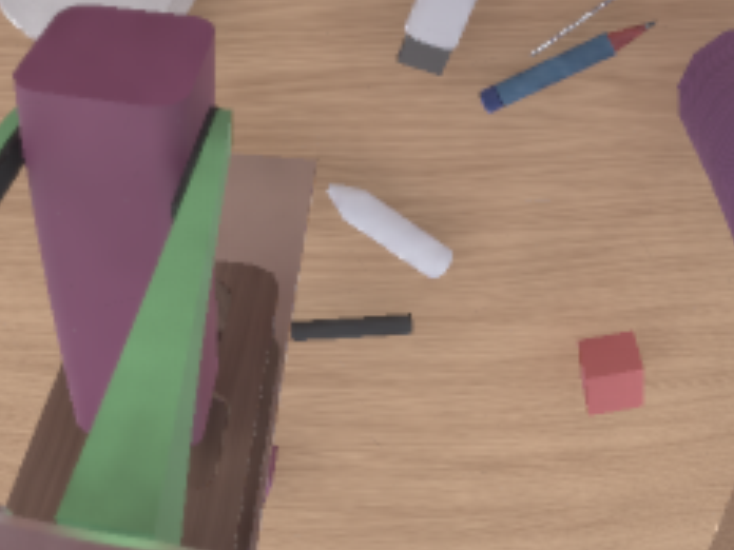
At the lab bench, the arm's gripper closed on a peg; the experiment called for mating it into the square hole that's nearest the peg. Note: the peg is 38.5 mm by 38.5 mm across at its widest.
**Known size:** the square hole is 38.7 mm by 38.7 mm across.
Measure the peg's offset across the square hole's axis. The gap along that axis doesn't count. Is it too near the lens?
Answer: Yes

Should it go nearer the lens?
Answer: No

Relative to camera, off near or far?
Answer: Near

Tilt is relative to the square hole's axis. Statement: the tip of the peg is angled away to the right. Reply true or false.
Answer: false

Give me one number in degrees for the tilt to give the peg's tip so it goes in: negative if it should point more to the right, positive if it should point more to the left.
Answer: -2°

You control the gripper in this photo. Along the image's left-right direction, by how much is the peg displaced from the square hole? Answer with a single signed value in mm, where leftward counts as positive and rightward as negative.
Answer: +2.0 mm

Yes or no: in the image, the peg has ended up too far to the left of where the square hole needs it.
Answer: Yes

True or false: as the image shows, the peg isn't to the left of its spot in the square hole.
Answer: False

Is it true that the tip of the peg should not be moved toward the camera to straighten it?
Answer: No
